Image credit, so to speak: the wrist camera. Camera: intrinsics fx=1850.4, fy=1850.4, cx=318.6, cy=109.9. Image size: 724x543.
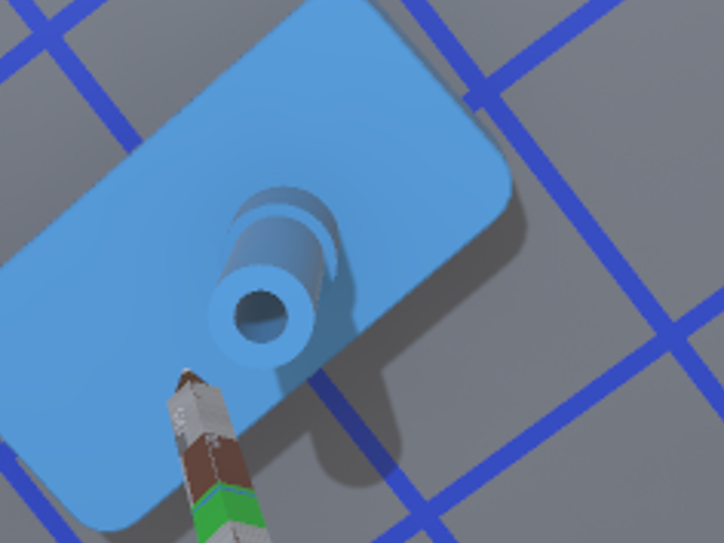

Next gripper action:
Tilt the grasped piece's back end 10.9° left, pivoting on its leading end. Move the grasped piece 6 mm right and 3 mm down in the image. Then push it straight in.
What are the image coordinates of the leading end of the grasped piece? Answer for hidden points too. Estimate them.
(186, 370)
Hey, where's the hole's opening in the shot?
(260, 316)
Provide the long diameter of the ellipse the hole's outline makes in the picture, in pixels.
54
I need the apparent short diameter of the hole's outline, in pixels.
52
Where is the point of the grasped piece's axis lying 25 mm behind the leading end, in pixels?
(204, 434)
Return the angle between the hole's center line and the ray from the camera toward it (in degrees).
14.2
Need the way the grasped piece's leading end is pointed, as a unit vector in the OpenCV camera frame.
[-0.15, -0.14, 0.98]
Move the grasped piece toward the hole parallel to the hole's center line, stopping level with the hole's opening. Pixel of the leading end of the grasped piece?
(218, 295)
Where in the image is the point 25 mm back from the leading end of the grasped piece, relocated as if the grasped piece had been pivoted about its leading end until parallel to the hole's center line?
(159, 432)
